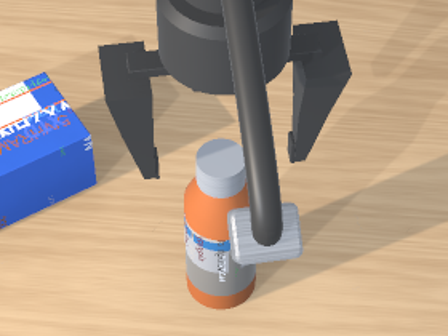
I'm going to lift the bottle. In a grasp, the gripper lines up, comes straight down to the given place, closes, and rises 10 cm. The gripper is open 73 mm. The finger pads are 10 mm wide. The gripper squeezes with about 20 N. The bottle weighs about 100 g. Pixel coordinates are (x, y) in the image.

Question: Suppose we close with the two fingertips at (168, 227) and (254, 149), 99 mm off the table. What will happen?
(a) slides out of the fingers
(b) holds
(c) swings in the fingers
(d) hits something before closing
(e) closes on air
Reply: b
